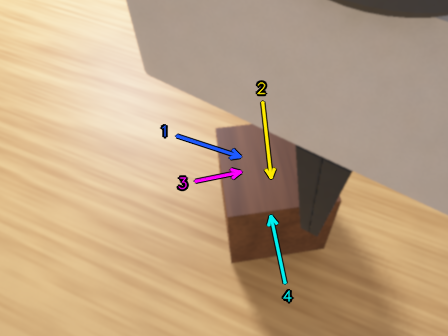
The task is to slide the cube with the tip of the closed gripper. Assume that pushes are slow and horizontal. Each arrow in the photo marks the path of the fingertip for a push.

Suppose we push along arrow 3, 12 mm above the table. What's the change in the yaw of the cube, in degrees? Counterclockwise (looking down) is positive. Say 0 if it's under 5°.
-25
